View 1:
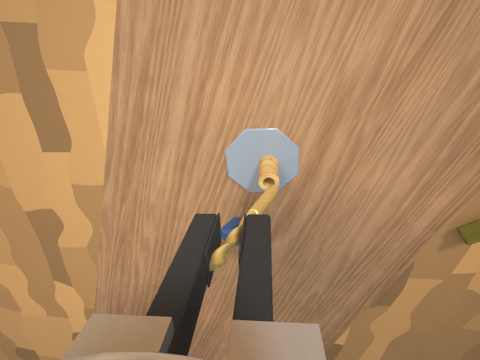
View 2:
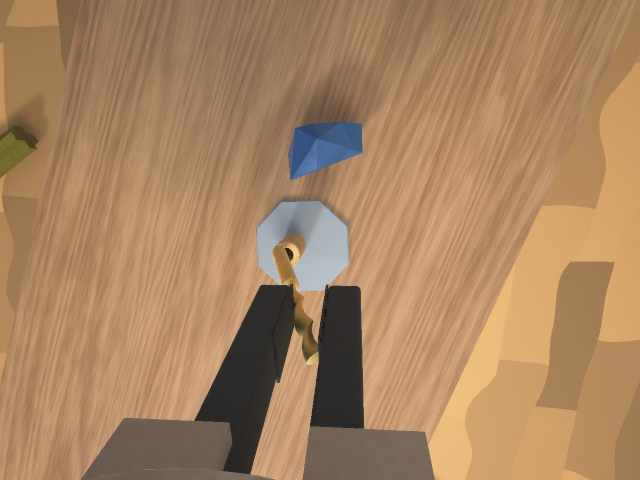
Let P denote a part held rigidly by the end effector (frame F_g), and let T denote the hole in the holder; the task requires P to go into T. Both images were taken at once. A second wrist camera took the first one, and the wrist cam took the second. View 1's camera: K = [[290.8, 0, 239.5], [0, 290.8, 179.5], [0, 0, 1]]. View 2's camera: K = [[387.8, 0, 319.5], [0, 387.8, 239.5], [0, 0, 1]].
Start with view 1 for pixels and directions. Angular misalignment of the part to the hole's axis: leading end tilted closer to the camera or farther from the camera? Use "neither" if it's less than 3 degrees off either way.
farther
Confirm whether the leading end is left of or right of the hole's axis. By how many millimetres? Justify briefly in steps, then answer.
Leading end at (273, 189), hole at (268, 182)
Gap along the axis ≈ 3.4 mm
Pushed straight in, it lands at (273, 186)
Its miss has a component of 4.3 px right
Scale that way ≈ 1.55 px/mm
Offset = 4.3 / 1.55 = 2.8 mm
Final answer: right, 2.8 mm
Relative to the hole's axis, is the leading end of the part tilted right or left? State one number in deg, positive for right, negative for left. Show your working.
Leading end at (273, 189)
50 mm back along its center line: (244, 226)
If it were straight, that would be at (275, 245)
The difference has a component of 30.6 px left
At about 2.03 px/mm, that's 30.6 / 2.03 = 15.1 mm
Its rear end leans asin(15.1 / 50) = 18° that way, so its leading end points right
Final answer: 18
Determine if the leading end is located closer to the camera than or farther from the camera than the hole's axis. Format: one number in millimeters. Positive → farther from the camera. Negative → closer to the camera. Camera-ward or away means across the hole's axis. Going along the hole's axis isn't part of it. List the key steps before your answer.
View 1: leading end at (273, 189), hole at (268, 182)
View 2: leading end at (278, 251), hole at (286, 255)
Let g be the gap along the axis, d the offset away from view 1's camera, and s the offset to the right in view 1
s ≈ 2.8 mm
In view 1 it looks 4.0 mm out along the axis: 0.54 g + 0.84 d - 0.01 s = 4.0
In view 2 it looks 0.8 mm out along the axis: 0.27 g - 0.71 d + 0.65 s = 0.8
Solving: g = 3.3 mm, d = 2.7 mm
Final answer: 2.7
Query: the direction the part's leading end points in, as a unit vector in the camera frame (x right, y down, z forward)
[0.39, -0.34, 0.86]
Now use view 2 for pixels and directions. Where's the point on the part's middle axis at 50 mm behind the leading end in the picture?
(296, 301)
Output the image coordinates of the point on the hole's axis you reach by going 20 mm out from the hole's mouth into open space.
(278, 264)
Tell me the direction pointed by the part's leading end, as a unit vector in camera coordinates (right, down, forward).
[-0.23, -0.34, 0.91]
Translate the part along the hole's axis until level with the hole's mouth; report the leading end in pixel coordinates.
(280, 250)
